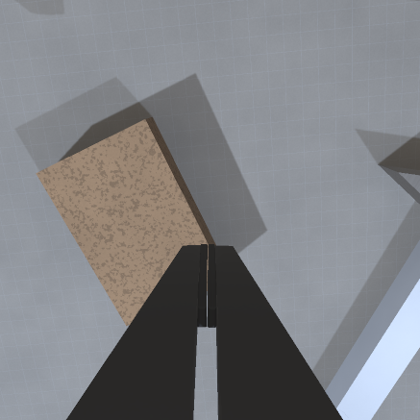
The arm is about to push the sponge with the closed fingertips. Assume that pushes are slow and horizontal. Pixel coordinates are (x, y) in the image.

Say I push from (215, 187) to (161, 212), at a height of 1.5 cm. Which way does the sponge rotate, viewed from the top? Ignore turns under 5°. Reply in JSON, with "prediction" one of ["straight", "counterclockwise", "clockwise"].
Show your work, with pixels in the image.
In the image, it goes mostly left.
The center of mass is at (139, 222).
The push's line passes through the center of mass.
Pushing left, through the center of mass, slides it with almost no turn.
Answer: {"prediction": "straight"}
